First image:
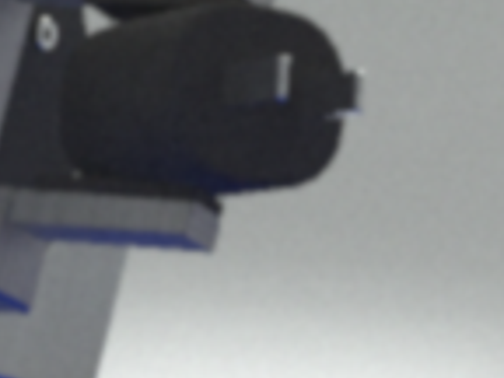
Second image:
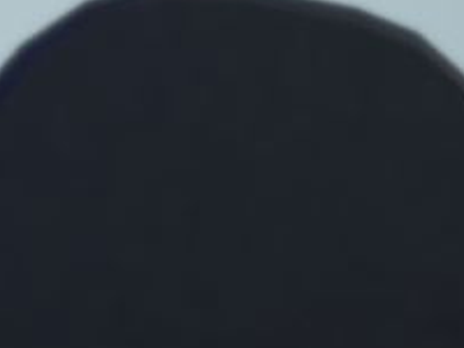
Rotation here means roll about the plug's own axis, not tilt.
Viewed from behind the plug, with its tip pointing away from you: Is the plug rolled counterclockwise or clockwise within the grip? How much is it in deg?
11° clockwise

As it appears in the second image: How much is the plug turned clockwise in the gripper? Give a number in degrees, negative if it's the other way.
11

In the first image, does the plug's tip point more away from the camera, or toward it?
toward

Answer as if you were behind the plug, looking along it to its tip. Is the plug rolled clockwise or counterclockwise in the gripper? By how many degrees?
11° clockwise

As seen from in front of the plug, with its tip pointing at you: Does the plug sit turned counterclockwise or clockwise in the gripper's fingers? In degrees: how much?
11° counterclockwise
